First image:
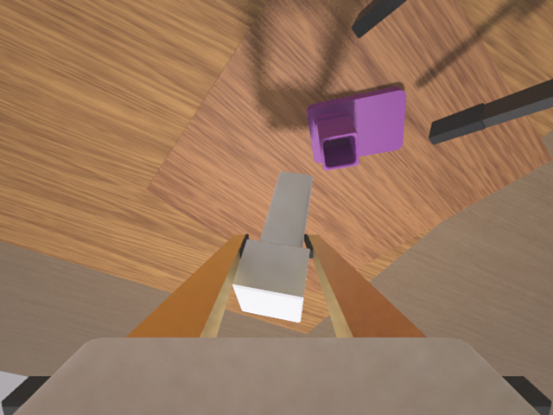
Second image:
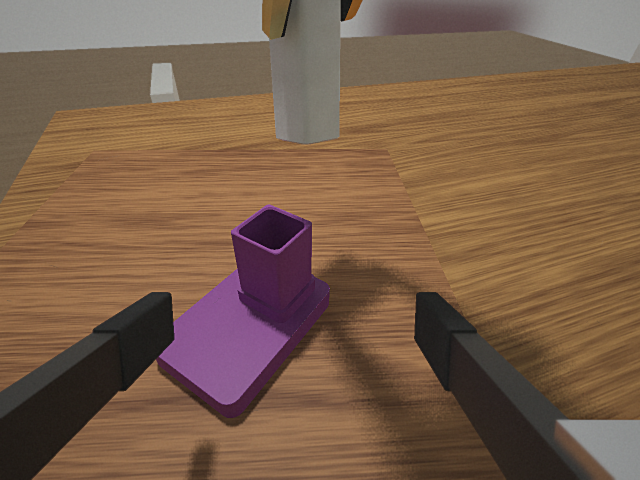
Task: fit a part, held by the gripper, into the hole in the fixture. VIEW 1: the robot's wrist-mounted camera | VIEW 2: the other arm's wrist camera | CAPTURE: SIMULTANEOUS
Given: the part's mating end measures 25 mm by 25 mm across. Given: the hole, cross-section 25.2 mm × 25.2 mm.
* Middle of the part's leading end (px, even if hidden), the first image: [295, 184]
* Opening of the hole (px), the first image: [339, 152]
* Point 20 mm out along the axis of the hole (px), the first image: [343, 164]
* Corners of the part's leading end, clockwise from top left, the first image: [280, 171], [312, 175], [309, 197], [280, 193]
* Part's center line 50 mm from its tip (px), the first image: [283, 239]
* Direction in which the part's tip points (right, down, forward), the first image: [0.20, -0.74, 0.64]
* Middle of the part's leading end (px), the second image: [307, 138]
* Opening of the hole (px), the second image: [272, 226]
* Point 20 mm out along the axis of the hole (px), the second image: [269, 192]
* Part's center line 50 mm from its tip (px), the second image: [304, 23]
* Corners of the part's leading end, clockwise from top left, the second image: [275, 138], [309, 132], [340, 138], [306, 145]
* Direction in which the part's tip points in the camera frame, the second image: [0.01, 0.89, 0.45]
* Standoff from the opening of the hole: 31 mm
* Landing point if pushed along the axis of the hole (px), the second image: [307, 190]
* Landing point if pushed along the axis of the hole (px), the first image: [295, 165]
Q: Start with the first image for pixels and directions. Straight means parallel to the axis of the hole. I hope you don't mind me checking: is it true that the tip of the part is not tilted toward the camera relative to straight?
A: No
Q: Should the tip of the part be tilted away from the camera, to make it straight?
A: Yes
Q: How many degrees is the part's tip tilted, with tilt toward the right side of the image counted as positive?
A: 10°
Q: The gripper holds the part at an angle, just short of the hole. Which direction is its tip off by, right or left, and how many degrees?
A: Right, 10 degrees
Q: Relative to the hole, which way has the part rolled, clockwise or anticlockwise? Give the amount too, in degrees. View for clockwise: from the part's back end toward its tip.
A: Clockwise, 13°
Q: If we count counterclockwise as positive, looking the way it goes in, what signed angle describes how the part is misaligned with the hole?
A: -13°
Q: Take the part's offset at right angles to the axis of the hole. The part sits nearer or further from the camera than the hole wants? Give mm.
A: Further, 5 mm.
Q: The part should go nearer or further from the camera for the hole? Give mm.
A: Nearer, 5 mm.
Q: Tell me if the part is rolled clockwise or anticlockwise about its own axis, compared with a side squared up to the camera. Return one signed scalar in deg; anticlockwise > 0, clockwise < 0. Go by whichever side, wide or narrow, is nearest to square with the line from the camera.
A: 7
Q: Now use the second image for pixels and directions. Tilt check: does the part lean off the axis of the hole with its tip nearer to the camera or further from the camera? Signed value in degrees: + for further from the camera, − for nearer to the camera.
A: -14
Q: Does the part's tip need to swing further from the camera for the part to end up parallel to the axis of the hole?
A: Yes
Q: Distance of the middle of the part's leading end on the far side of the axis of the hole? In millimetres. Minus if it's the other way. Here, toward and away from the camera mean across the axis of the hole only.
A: 32
